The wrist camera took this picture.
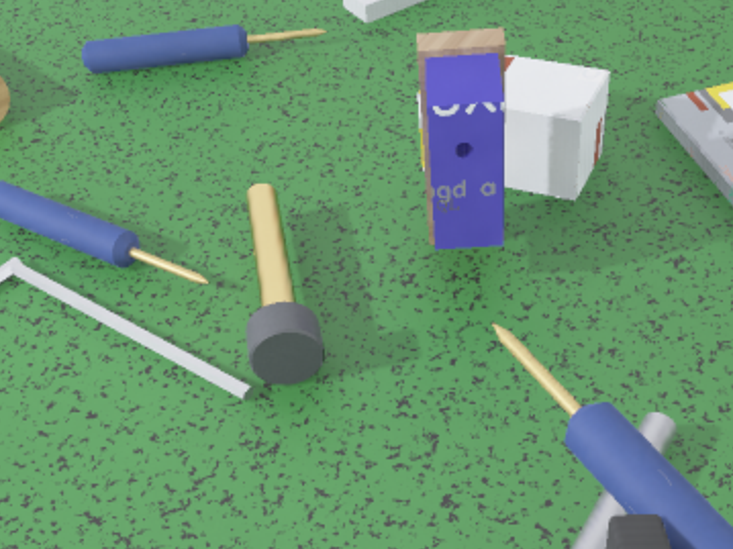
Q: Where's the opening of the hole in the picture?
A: (463, 150)
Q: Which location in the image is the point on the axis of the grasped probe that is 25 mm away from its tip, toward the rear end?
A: (587, 423)
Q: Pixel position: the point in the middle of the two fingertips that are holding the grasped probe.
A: (724, 538)
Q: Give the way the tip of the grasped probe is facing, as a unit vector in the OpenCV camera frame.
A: [-0.50, -0.67, 0.56]
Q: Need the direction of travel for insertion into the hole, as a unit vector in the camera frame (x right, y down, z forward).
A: [0.00, -0.78, 0.63]
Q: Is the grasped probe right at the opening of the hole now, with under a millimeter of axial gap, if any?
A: No
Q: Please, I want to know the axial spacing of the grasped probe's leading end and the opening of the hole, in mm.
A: 54
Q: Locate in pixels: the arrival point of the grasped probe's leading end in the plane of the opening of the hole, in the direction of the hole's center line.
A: (477, 134)
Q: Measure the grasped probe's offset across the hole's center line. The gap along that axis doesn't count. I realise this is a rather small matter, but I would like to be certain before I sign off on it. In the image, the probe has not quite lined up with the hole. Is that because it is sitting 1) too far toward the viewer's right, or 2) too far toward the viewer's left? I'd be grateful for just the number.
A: 1
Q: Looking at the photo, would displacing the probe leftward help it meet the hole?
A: Yes
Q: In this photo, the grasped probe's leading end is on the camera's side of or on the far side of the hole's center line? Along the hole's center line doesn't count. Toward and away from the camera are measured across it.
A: Camera's side
